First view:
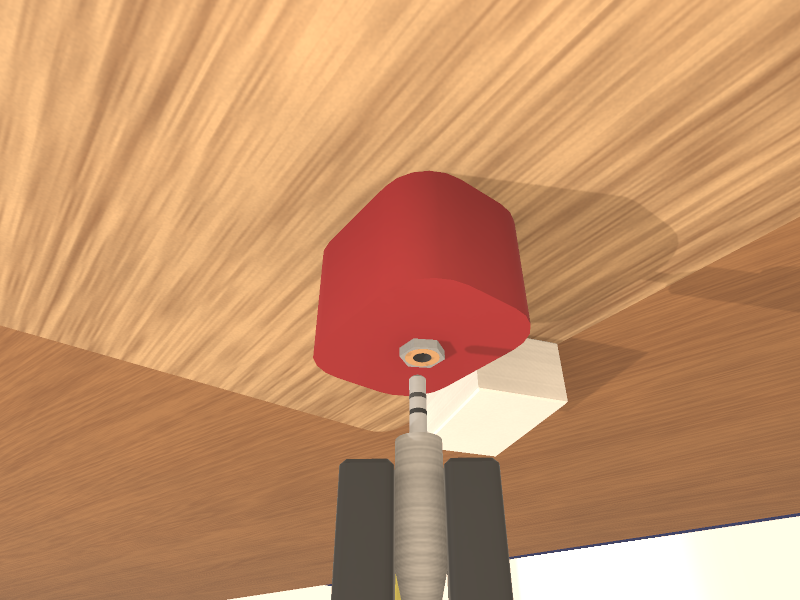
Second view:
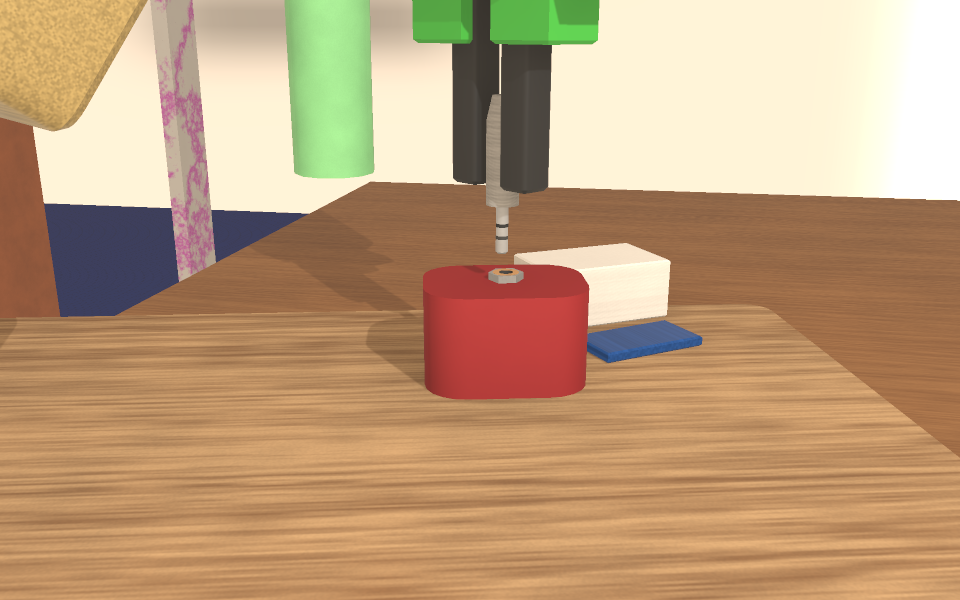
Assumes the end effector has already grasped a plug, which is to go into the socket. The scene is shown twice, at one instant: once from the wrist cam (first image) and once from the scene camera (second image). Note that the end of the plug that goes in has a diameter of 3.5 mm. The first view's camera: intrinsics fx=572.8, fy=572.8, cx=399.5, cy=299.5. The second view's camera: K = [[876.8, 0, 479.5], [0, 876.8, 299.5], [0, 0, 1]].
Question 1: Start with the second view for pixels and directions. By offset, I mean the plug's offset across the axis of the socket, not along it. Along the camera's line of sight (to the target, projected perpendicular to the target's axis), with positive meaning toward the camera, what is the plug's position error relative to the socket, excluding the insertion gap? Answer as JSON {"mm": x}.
{"mm": 2.9}

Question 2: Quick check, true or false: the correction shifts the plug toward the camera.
False
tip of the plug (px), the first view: (417, 377)
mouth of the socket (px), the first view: (422, 357)
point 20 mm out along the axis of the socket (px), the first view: (424, 444)
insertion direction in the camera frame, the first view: [0.00, -0.82, 0.58]
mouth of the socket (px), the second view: (505, 272)
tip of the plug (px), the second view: (501, 253)
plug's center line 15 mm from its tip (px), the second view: (502, 201)
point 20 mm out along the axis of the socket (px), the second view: (506, 203)
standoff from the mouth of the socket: 6.4 mm
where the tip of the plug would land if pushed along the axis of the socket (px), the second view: (501, 274)
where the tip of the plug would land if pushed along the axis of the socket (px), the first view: (416, 351)

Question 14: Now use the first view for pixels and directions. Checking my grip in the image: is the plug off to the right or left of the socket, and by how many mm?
Left, 1.2 mm

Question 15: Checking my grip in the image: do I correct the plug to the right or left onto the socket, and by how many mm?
Right, 1.2 mm
